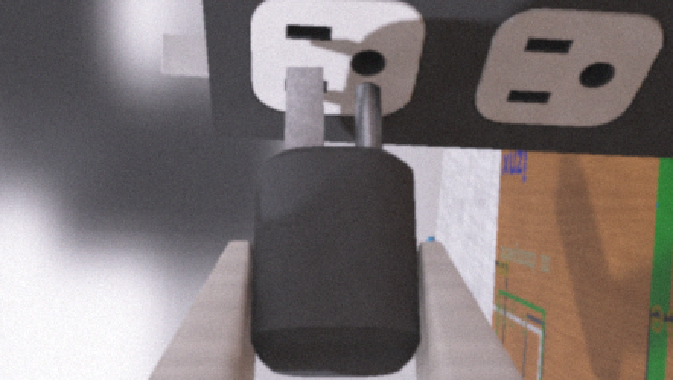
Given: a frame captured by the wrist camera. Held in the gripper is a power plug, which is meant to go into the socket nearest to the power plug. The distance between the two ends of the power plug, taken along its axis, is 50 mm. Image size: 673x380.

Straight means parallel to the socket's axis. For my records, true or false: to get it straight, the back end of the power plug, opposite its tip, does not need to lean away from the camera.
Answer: True

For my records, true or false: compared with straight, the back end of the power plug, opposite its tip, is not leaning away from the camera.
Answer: False

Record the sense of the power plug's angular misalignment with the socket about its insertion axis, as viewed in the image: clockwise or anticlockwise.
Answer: anticlockwise

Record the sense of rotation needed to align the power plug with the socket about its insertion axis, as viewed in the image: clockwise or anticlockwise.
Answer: clockwise

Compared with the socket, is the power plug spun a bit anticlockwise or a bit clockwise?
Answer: anticlockwise

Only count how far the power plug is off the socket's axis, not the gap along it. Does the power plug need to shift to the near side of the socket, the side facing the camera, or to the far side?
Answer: near
